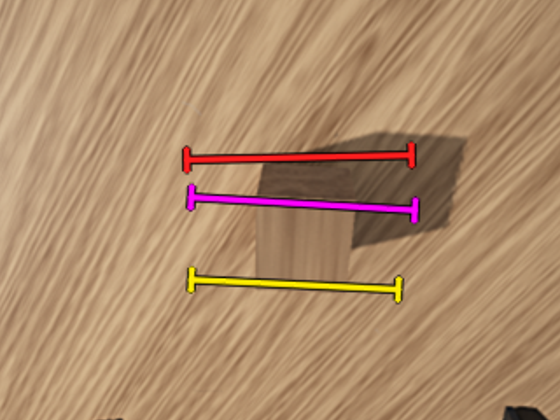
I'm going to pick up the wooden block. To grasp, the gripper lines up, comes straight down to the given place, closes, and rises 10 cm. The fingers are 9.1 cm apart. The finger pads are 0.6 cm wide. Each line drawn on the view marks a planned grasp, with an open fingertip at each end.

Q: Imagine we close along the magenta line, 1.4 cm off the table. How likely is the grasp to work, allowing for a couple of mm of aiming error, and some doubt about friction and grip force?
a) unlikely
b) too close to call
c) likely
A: c
